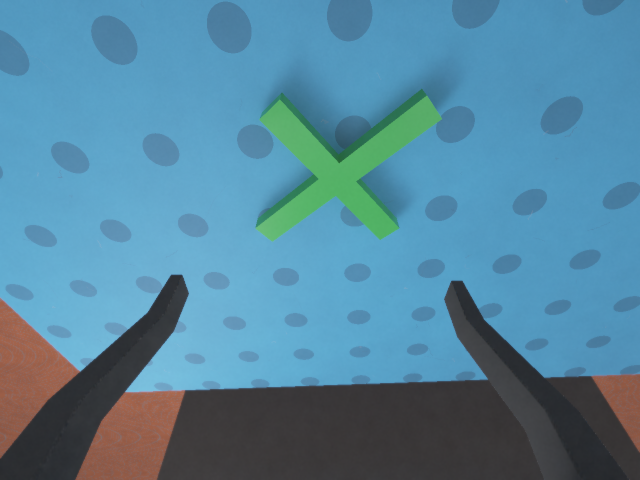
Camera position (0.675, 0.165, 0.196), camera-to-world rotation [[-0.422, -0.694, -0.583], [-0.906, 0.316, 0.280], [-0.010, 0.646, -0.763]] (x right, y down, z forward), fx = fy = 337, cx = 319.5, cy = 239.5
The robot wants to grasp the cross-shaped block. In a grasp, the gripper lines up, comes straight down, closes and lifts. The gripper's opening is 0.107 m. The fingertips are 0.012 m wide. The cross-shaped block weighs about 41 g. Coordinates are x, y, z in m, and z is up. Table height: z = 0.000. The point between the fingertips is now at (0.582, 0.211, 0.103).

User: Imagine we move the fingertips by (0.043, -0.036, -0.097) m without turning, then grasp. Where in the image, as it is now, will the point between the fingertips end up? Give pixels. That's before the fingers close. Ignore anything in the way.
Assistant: (346, 78)

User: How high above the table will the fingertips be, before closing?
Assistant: 0.006 m

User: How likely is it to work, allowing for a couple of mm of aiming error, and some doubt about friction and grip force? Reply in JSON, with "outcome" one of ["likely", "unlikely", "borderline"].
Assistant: {"outcome": "unlikely"}

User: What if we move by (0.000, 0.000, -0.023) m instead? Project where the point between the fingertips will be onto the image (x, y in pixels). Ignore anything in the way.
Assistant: (317, 249)

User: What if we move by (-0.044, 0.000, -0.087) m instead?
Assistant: (346, 231)

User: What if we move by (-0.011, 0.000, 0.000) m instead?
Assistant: (328, 303)

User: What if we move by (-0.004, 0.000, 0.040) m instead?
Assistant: (321, 387)

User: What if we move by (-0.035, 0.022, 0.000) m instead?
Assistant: (307, 343)

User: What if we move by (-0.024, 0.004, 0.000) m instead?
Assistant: (331, 322)

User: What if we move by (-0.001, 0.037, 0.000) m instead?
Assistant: (242, 312)
